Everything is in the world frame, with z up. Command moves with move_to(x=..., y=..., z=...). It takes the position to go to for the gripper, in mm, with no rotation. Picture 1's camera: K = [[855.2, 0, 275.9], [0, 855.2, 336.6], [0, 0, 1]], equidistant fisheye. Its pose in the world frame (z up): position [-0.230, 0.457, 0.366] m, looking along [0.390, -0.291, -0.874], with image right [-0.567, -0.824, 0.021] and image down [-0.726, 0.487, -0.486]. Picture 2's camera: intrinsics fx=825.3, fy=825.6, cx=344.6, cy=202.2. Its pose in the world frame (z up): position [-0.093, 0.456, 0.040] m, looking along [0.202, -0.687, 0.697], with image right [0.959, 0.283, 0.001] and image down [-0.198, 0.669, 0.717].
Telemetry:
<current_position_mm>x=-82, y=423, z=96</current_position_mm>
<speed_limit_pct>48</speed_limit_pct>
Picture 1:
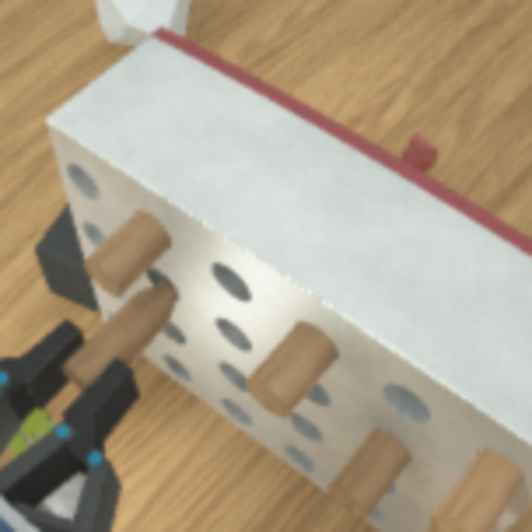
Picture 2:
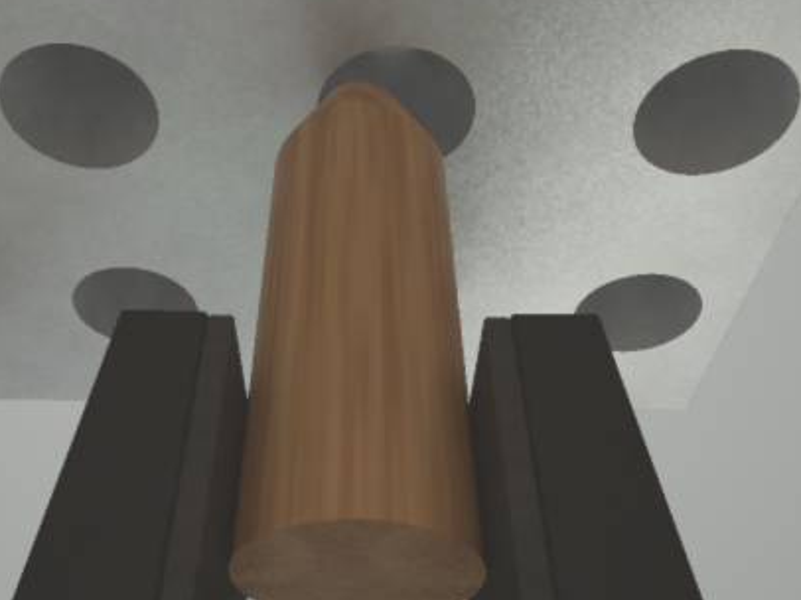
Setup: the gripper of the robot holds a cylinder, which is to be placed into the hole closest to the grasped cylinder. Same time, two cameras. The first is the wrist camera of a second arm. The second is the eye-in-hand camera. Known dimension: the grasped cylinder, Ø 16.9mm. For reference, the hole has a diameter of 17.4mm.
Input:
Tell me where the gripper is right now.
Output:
x=-82, y=423, z=96
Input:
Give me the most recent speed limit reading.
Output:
48%
